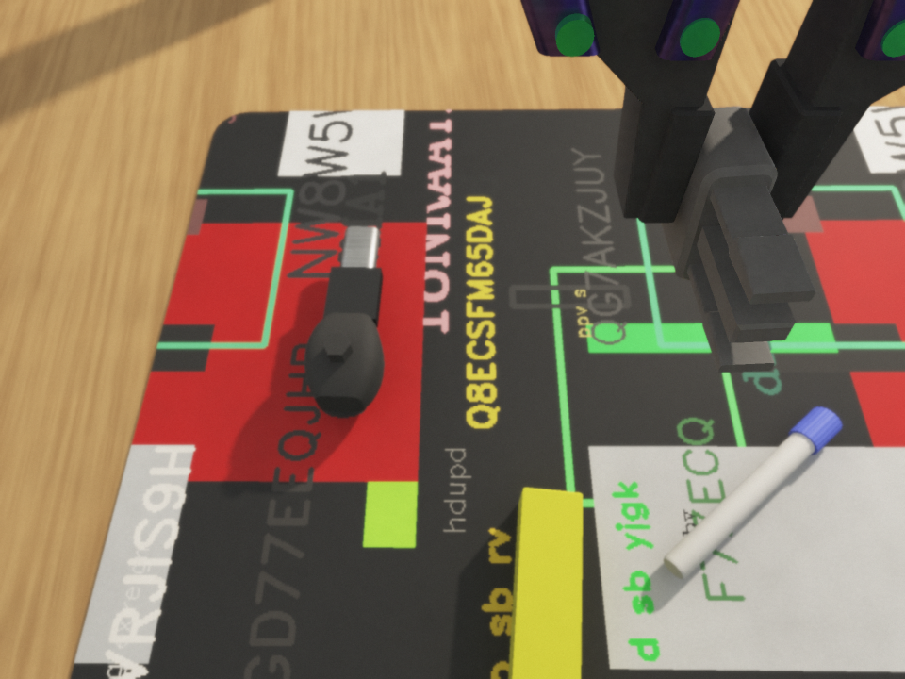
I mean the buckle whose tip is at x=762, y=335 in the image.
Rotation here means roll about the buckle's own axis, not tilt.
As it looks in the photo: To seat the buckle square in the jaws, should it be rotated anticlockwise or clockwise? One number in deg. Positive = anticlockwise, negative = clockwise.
-5
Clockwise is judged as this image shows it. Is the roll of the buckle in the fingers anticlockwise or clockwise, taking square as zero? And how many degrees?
anticlockwise, 5 deg
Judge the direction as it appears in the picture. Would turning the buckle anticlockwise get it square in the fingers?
no
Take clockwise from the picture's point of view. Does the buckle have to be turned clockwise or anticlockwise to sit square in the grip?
clockwise
